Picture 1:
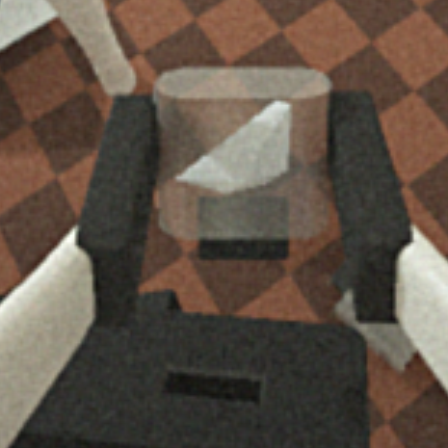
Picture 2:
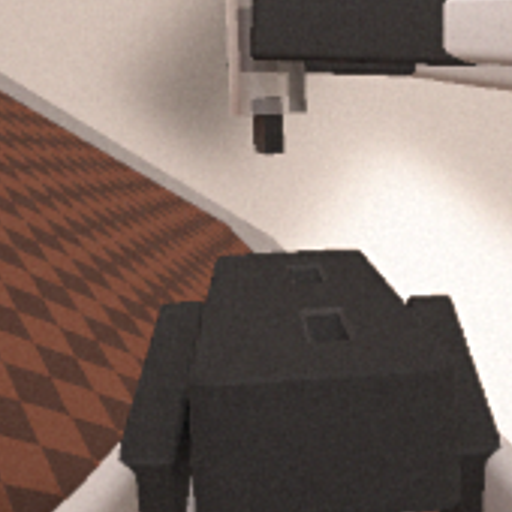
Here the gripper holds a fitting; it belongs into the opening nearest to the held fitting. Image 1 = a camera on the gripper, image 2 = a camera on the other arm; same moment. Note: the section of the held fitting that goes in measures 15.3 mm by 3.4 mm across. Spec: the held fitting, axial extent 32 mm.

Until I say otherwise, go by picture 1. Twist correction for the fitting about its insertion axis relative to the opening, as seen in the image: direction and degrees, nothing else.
clockwise 7°
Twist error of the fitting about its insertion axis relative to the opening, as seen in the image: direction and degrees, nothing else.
counterclockwise 7°
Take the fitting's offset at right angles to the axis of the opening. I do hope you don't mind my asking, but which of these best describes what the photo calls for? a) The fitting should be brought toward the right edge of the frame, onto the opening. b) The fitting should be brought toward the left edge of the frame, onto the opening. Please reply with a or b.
b
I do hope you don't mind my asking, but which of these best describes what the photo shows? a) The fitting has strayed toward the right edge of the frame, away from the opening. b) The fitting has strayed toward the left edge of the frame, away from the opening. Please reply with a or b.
a
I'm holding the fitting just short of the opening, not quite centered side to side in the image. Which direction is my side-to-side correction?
Leftward.
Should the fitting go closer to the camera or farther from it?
Closer
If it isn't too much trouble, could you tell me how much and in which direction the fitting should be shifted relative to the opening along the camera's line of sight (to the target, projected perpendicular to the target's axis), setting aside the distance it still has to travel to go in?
5 mm toward the camera
